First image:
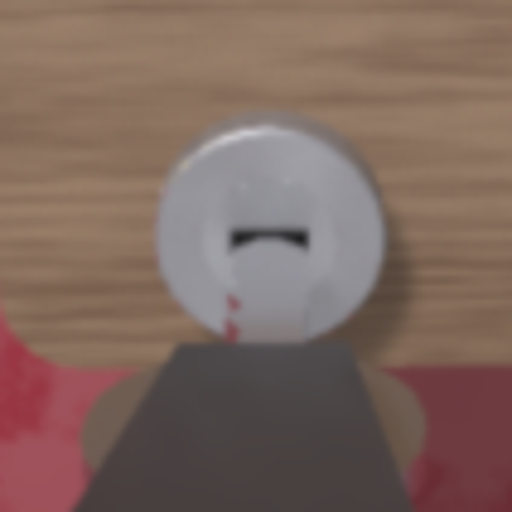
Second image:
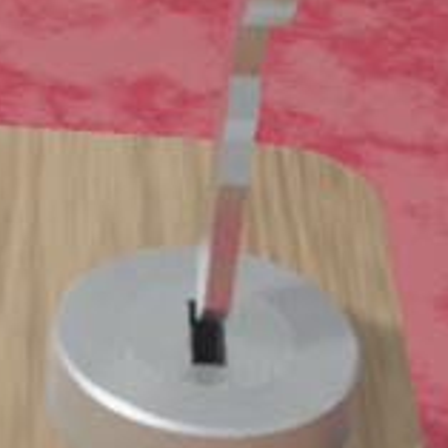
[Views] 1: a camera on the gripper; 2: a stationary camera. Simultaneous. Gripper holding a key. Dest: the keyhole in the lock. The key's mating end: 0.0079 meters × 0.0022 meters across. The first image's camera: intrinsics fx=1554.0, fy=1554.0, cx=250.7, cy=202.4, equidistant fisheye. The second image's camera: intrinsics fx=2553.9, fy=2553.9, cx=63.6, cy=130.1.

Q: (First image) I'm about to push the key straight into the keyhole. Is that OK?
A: Yes. It's lined up and straight, so guide it straight in.
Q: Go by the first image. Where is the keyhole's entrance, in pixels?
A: [269, 241]
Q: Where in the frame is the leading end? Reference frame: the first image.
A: [268, 249]
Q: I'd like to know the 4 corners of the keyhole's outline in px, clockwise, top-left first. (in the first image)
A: [228, 229], [309, 228], [310, 253], [229, 255]
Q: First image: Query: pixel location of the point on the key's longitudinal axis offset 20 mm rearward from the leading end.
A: [262, 326]
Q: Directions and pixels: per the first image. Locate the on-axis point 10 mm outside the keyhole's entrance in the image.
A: [266, 277]
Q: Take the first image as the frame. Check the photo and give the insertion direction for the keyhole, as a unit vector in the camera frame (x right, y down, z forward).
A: [0.04, -0.33, 0.94]
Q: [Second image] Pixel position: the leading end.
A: [211, 311]
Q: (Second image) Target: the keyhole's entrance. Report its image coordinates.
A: [207, 333]
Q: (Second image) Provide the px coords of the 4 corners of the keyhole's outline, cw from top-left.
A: [187, 299], [222, 302], [227, 367], [191, 365]
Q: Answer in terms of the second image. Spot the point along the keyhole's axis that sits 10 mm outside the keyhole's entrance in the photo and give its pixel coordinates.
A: [220, 230]
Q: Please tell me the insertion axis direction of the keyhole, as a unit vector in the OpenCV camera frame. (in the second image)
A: [-0.08, 0.84, 0.54]
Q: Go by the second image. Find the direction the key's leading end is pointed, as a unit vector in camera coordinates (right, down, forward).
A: [-0.08, 0.84, 0.54]
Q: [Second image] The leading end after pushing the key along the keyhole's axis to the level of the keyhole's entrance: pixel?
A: [208, 333]
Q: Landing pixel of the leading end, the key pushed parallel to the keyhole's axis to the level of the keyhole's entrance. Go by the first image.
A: [269, 242]
